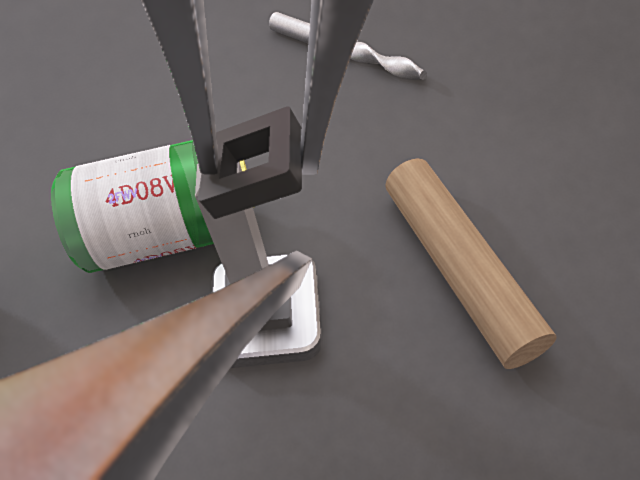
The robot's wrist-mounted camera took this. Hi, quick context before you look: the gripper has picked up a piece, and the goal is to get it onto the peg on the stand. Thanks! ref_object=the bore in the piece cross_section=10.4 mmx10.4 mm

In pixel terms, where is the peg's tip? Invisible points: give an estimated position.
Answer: [215, 172]

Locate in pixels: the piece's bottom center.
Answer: [259, 172]

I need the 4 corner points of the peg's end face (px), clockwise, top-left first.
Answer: [202, 163], [229, 160], [229, 181], [201, 184]

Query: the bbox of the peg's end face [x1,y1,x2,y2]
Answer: [201, 160, 229, 184]

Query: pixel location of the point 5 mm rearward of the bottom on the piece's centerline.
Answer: [247, 155]

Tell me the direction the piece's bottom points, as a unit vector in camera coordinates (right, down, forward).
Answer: [0.39, 0.59, 0.71]

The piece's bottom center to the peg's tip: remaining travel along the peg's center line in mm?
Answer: 9 mm

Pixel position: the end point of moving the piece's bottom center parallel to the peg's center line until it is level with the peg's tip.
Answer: [266, 201]

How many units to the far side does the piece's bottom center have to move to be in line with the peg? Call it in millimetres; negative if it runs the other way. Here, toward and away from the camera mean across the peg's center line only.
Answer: 12

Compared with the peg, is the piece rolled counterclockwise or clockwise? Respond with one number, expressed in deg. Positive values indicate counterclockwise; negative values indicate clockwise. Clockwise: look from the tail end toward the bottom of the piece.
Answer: -1

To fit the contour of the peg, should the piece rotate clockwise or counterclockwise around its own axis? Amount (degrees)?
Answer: Counterclockwise, 1°

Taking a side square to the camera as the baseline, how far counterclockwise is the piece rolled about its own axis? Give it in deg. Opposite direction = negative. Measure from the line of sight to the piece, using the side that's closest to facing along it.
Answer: -26

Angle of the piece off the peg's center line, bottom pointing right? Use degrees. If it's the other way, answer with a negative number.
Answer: 16

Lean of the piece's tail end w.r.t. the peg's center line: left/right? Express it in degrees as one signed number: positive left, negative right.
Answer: 16

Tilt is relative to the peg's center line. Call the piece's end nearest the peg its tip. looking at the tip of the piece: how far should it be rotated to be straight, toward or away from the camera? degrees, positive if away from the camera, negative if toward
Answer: +9°

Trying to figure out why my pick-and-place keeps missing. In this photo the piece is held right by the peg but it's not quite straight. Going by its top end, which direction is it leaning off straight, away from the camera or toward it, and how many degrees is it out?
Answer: Away from the camera, 9°
